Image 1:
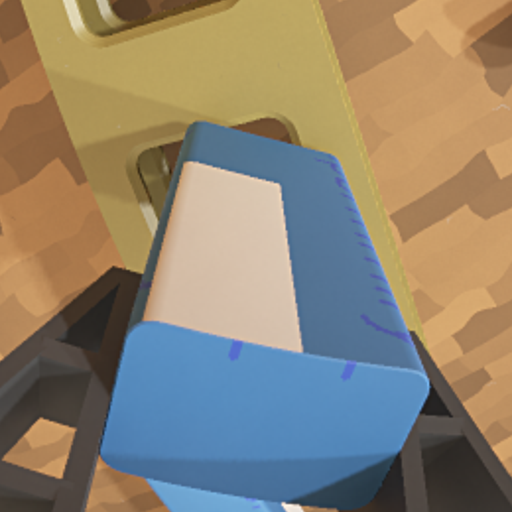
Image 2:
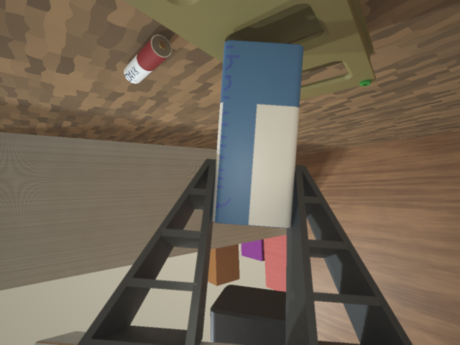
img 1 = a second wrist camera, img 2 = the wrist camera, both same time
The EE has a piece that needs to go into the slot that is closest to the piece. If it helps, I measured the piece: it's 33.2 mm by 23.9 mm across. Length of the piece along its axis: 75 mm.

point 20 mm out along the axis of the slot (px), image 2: [278, 83]
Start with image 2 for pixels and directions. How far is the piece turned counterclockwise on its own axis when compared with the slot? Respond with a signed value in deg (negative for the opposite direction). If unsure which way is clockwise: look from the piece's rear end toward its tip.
-34
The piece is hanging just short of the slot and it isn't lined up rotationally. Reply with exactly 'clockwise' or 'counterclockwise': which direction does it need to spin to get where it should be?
counterclockwise
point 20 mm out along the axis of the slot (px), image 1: [206, 232]
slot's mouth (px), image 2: [276, 38]
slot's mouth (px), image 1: [222, 190]
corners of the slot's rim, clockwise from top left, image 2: [225, 39], [306, 3], [326, 37], [255, 62]
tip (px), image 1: [252, 189]
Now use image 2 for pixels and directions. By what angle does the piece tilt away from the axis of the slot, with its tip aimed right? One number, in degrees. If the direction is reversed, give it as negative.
+7
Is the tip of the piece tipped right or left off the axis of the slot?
right
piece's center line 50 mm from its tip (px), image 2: [253, 165]
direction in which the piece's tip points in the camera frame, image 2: [0.07, -1.00, -0.01]
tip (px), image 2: [261, 55]
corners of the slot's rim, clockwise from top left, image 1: [128, 155], [281, 114], [318, 222], [170, 256]
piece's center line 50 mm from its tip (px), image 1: [256, 316]
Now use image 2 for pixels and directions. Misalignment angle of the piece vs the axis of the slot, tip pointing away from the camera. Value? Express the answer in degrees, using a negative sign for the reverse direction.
-3
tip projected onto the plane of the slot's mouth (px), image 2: [261, 45]
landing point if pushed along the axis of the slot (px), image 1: [255, 180]
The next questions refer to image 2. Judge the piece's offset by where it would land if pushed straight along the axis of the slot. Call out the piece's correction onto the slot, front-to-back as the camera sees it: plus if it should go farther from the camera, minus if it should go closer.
-4 mm
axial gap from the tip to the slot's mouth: 5 mm
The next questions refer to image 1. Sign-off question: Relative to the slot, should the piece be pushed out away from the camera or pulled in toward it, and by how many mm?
Out away from the camera, 5 mm
